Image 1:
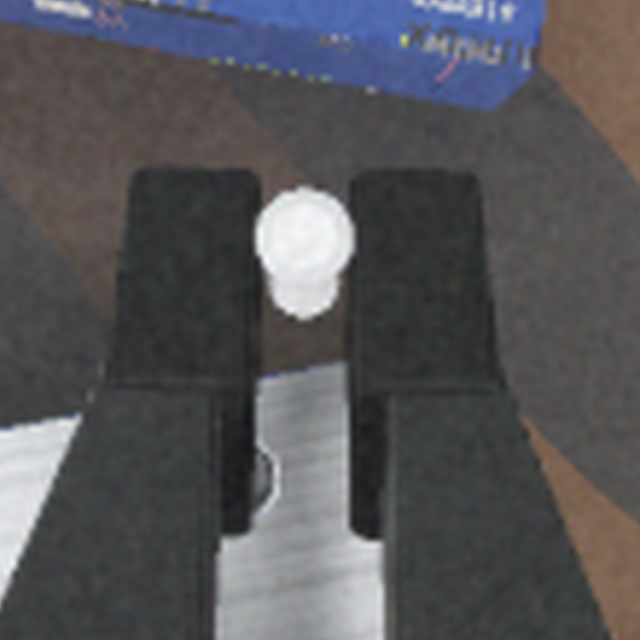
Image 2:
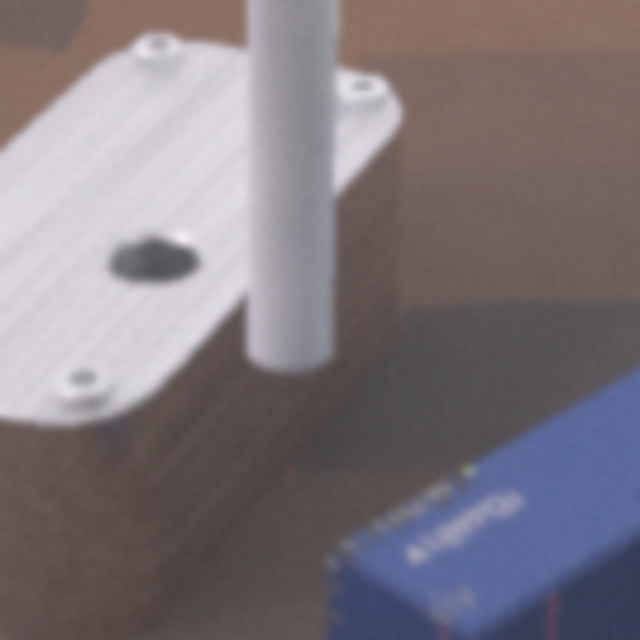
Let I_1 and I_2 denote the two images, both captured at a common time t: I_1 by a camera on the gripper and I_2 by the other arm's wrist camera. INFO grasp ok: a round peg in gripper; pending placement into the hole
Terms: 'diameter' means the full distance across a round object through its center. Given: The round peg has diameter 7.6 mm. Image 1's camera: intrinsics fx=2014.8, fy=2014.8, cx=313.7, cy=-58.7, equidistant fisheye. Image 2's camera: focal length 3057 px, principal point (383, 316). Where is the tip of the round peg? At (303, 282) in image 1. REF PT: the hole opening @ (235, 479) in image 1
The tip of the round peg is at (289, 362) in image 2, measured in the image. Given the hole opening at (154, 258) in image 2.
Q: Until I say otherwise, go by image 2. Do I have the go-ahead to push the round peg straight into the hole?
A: Not yet. Tilt the round peg's back end 2° left and 4° to the near side, pivoting on its tip. Shift the round peg 12.1 mm left and 19.9 mm to the far side. Then push it straight in.
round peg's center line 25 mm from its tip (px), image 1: (304, 269)
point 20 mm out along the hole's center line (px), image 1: (243, 485)
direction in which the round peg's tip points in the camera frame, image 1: [-0.01, 0.22, 0.98]
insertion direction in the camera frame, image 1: [-0.08, 0.23, 0.97]
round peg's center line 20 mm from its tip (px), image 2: (291, 162)
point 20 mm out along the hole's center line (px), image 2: (144, 72)
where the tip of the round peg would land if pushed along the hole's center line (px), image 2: (289, 365)
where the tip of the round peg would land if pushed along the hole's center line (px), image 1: (303, 283)

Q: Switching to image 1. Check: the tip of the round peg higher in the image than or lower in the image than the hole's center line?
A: higher

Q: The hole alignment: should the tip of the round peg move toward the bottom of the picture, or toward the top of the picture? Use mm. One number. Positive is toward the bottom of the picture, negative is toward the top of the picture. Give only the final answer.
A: +22.0
